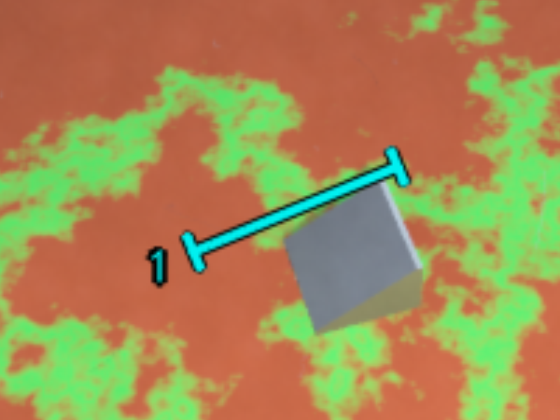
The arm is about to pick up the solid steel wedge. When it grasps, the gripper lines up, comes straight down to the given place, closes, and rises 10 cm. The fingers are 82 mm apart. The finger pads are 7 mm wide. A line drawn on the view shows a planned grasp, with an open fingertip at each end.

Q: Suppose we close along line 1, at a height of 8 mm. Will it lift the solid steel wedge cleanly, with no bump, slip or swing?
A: No
